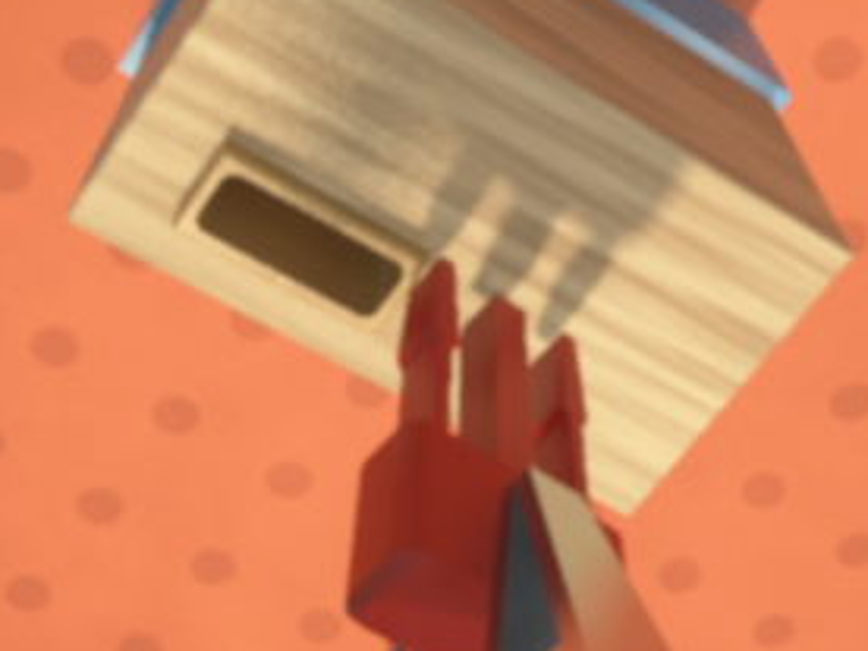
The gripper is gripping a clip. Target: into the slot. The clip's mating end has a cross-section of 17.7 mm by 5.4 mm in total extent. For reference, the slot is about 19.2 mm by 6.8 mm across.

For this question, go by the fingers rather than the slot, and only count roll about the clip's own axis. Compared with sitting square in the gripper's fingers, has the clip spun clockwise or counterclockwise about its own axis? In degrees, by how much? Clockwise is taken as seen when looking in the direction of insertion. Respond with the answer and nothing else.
0°

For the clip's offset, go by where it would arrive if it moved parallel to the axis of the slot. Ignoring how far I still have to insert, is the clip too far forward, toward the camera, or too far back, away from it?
It's too far back.

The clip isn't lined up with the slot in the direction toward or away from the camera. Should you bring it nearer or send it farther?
Nearer

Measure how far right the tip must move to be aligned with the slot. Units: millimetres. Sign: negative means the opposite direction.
-17.8

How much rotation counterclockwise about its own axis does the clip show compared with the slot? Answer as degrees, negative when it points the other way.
-4

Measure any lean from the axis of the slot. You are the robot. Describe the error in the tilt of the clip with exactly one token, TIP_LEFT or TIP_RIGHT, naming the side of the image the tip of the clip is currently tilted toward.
TIP_RIGHT

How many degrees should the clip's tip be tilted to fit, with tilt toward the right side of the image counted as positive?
-2°

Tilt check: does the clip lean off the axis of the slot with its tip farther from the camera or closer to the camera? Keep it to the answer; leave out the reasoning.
closer

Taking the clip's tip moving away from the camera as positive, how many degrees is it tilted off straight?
-5°

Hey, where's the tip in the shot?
(493, 316)

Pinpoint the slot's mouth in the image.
(301, 247)

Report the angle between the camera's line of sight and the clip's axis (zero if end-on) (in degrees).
39

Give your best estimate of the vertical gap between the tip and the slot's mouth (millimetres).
0.5

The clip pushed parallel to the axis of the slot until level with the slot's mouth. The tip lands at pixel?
(492, 313)

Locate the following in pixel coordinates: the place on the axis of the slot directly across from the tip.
(300, 250)
